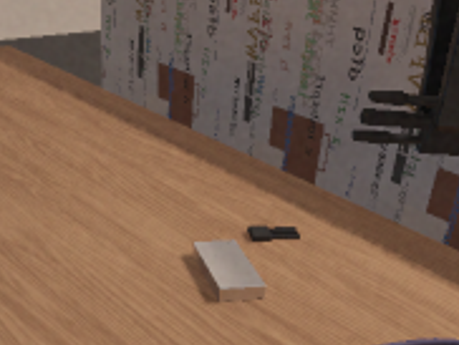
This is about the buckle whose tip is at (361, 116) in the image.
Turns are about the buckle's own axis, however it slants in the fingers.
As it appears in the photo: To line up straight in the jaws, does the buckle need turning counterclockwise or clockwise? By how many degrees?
Counterclockwise, 29°
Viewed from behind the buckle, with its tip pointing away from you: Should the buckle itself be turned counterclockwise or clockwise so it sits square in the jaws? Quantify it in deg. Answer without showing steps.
Clockwise, 29°
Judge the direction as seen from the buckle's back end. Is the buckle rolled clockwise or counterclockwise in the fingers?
Counterclockwise
